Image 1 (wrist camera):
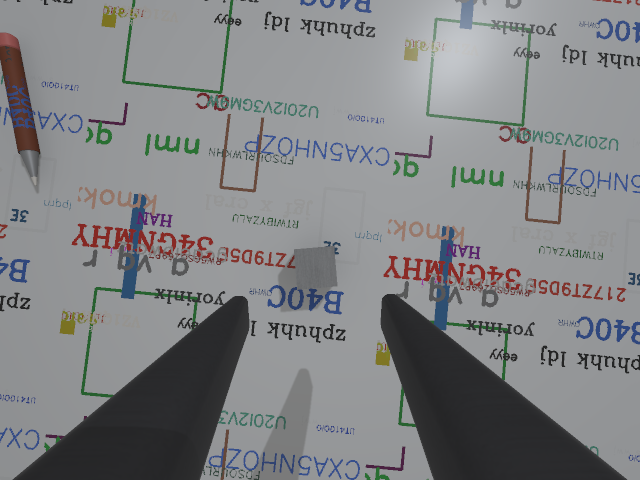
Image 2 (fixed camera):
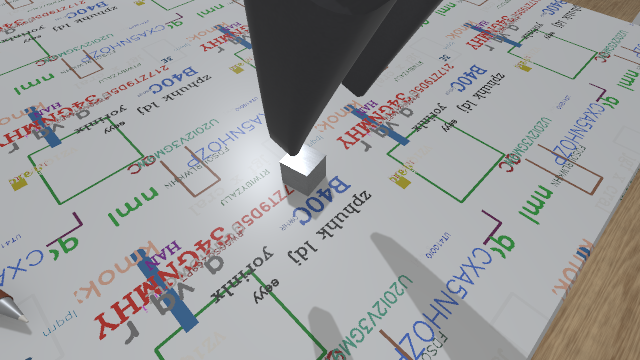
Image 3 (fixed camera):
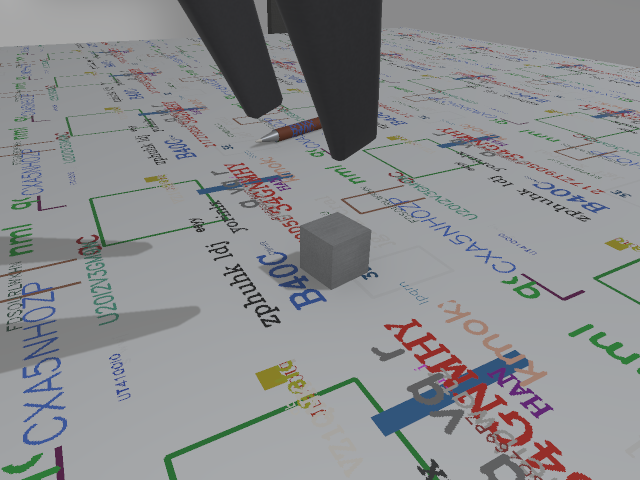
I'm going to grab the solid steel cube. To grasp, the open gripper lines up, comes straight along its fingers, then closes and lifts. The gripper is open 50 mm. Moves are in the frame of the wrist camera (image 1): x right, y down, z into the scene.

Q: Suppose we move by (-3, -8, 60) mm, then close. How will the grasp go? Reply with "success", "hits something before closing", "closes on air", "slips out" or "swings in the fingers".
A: success

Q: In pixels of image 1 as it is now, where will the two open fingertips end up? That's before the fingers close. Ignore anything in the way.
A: (267, 274) and (356, 273)

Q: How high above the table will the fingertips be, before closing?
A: 6 mm

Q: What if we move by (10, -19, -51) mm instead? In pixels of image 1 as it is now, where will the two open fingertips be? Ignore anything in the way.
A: (240, 277) and (469, 274)

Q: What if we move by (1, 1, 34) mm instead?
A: (266, 299) and (369, 297)

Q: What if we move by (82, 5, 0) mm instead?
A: (466, 325) and (597, 324)

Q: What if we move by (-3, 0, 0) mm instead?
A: (241, 312) and (374, 311)

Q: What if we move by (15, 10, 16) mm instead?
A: (293, 328) and (409, 326)

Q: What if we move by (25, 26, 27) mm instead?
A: (316, 356) and (424, 355)

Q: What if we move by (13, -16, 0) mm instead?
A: (284, 269) and (416, 267)

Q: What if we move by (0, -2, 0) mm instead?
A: (248, 308) and (381, 306)
